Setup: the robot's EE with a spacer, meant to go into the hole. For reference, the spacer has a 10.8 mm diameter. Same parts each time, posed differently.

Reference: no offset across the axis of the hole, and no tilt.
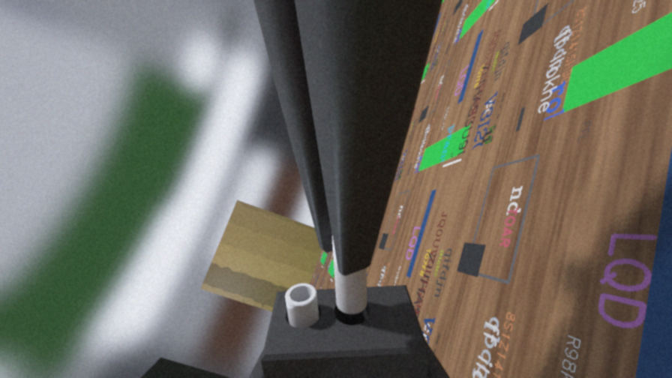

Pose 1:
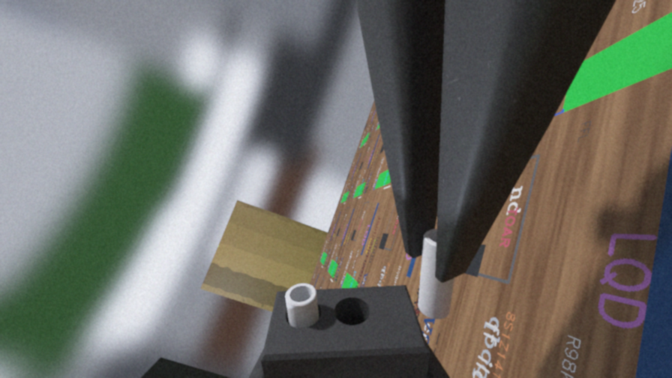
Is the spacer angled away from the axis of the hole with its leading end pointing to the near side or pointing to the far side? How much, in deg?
0 deg
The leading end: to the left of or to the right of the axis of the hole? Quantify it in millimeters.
Right, 28.6 mm
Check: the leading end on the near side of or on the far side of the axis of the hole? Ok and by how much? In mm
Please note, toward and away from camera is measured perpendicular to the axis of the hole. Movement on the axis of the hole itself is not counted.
Far side, 6.2 mm
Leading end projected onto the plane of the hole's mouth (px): (433, 307)

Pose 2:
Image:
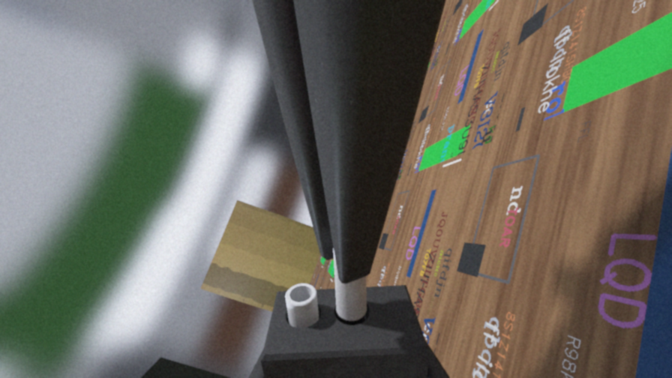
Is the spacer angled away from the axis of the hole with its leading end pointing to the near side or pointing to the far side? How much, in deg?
0 deg
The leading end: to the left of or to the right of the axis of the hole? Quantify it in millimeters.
Left, 0.2 mm
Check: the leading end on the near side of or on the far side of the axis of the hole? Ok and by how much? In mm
Far side, 0.4 mm
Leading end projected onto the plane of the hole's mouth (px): (351, 309)

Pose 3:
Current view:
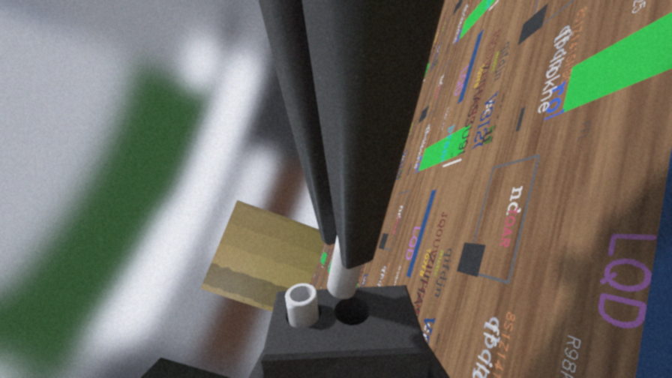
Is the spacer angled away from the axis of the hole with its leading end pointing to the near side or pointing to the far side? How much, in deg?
Far side, 9 deg
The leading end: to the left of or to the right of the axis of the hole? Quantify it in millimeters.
Left, 3.4 mm
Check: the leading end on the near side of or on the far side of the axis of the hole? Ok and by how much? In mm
Far side, 6.8 mm
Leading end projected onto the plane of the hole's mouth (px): (342, 297)

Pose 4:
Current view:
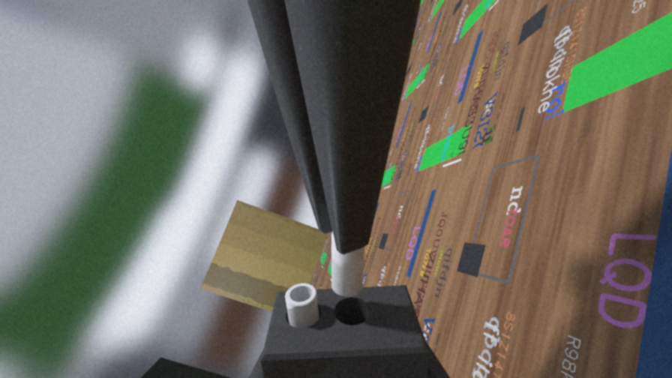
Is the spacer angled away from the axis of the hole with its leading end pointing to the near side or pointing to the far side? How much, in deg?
Near side, 2 deg
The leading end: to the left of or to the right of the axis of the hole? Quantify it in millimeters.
Left, 1.4 mm
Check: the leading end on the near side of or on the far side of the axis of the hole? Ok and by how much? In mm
Far side, 1.0 mm
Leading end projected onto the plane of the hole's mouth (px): (348, 308)

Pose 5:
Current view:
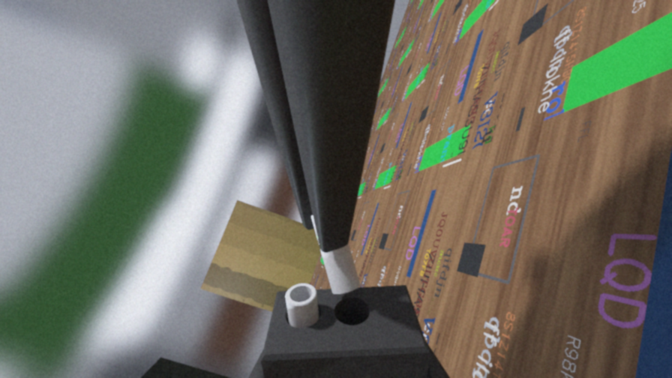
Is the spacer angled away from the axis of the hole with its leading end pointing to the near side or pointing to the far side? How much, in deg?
Near side, 27 deg
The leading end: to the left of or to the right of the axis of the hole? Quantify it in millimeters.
Left, 1.7 mm
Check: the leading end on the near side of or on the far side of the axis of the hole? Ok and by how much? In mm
Far side, 5.2 mm
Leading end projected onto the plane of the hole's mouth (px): (346, 299)

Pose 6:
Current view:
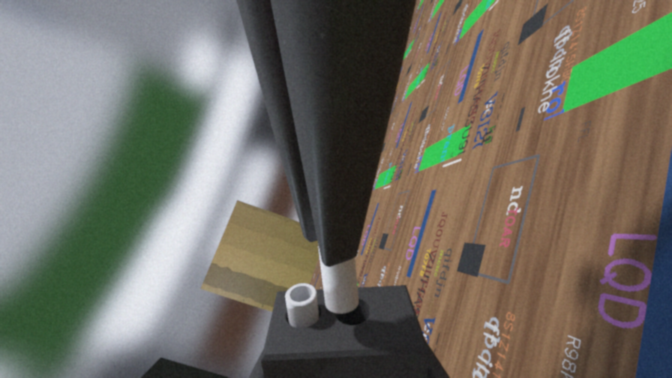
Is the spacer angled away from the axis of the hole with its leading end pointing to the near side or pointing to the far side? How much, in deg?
Near side, 7 deg
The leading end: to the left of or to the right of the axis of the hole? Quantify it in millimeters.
Left, 3.3 mm
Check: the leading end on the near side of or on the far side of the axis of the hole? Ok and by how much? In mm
Near side, 7.0 mm
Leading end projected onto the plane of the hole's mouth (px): (343, 327)

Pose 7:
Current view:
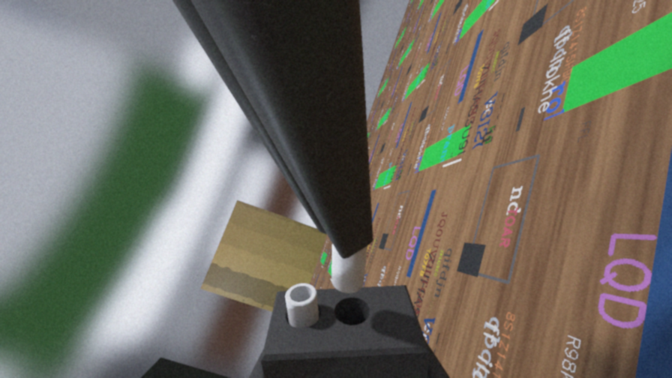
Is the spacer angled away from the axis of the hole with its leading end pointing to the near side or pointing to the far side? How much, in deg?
Far side, 7 deg
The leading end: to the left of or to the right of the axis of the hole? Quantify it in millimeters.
Left, 1.0 mm
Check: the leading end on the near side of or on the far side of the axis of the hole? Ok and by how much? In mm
Near side, 1.6 mm
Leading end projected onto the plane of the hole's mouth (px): (349, 314)
